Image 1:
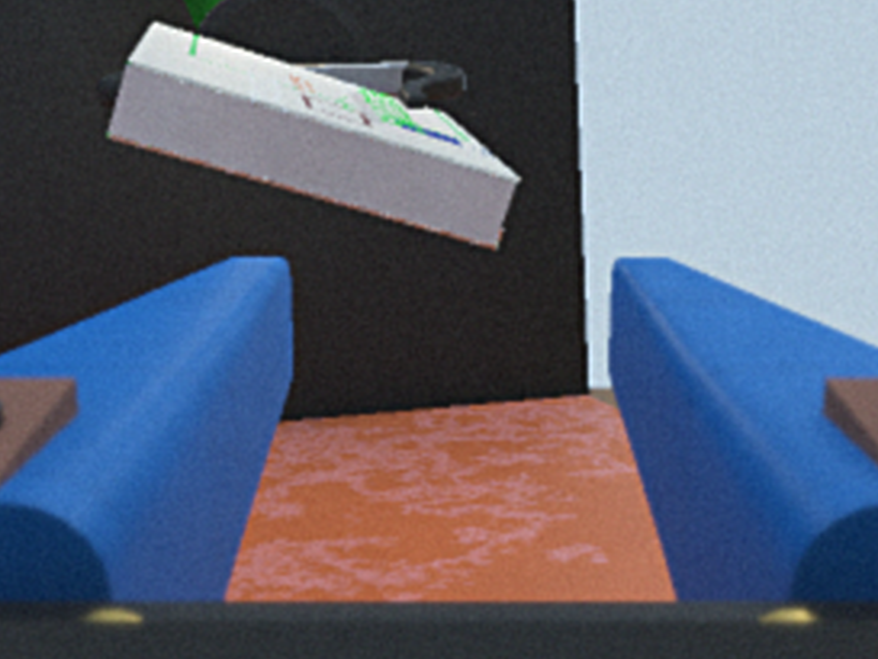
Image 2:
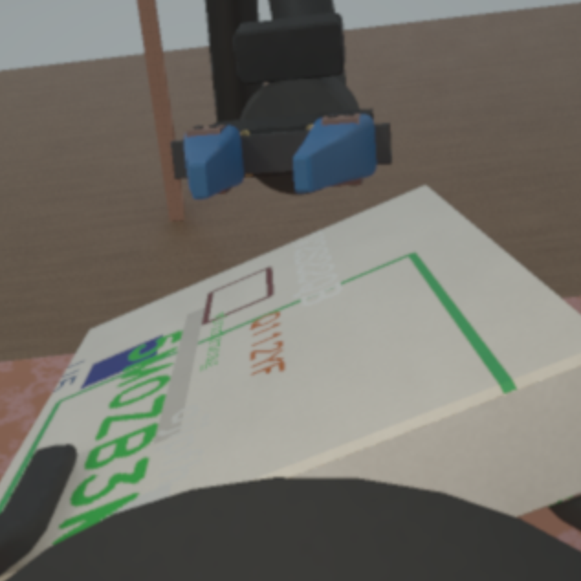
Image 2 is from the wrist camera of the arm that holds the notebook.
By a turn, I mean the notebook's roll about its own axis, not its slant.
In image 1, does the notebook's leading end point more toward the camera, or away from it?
Toward
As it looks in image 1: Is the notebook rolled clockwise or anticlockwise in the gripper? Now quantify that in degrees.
Clockwise, 19°
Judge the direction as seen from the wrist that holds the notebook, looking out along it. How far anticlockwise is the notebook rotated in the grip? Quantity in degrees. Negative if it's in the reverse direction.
19
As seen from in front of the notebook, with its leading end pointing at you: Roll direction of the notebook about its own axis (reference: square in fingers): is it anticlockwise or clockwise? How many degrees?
Clockwise, 19°
